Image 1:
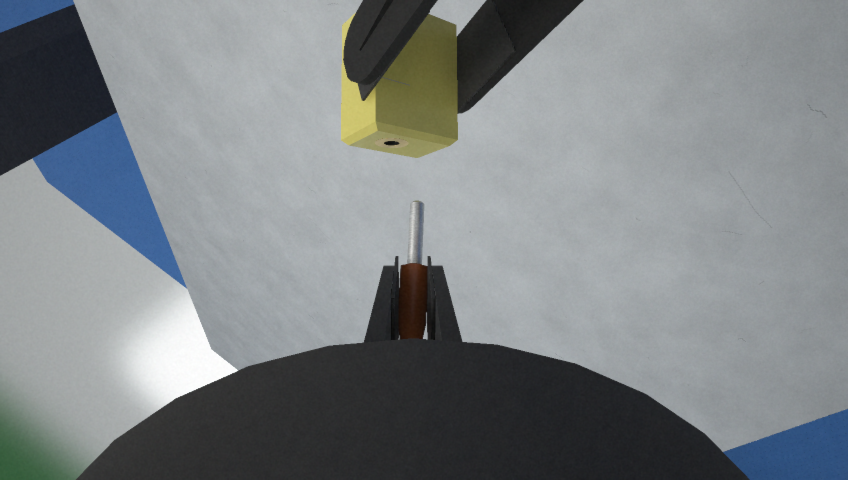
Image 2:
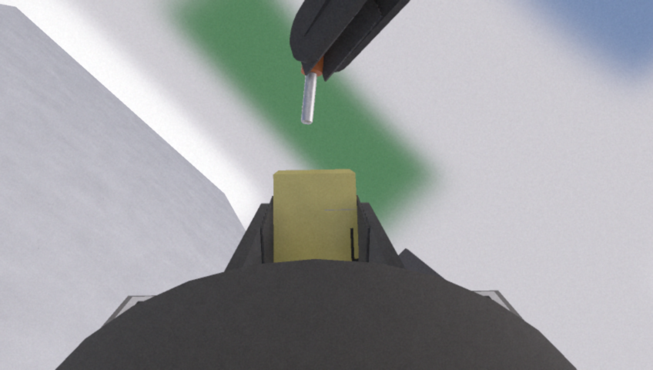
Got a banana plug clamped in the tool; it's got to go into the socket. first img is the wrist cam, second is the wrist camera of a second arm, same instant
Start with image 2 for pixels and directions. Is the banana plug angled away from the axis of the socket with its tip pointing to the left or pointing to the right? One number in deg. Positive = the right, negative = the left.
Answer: -7

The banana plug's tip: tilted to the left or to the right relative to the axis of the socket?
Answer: Left

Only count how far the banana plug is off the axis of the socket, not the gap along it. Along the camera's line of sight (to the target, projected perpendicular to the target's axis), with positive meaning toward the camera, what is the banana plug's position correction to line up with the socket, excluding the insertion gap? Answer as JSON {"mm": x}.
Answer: {"mm": -5.0}

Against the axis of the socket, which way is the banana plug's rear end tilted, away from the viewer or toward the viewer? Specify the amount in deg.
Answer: 5 degrees toward

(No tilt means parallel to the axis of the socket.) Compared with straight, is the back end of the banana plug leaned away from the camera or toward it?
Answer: Toward the camera
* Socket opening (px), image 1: [391, 143]
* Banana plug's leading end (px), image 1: [417, 202]
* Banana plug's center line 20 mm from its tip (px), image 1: [414, 274]
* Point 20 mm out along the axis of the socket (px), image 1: [391, 214]
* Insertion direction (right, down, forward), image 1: [0.00, -0.99, 0.10]
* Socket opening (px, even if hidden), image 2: [322, 173]
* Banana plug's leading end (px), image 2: [306, 123]
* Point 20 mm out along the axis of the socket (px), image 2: [320, 118]
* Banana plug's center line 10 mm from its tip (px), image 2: [309, 95]
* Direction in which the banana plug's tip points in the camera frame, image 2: [-0.09, 0.99, -0.08]
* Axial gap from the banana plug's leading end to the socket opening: 16.9 mm
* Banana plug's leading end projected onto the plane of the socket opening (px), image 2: [307, 171]
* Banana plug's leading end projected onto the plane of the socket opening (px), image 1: [417, 142]

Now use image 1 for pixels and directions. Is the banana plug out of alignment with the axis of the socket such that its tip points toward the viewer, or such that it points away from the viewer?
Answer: Away
